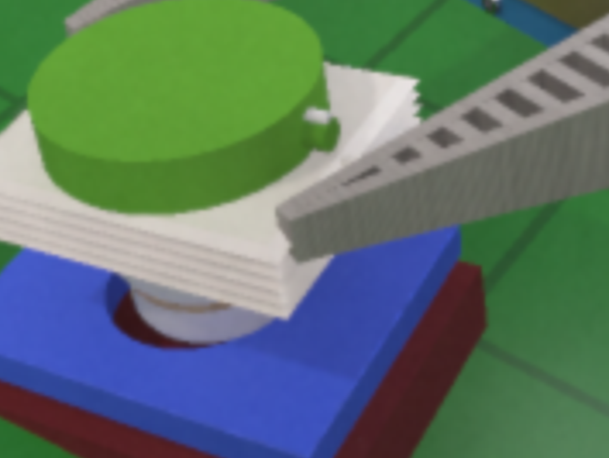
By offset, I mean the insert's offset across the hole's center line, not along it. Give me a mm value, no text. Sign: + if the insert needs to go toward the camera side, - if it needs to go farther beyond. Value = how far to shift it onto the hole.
-2.1
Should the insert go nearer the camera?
No
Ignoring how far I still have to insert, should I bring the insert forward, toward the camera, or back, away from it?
I should bring it back.
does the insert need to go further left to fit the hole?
yes
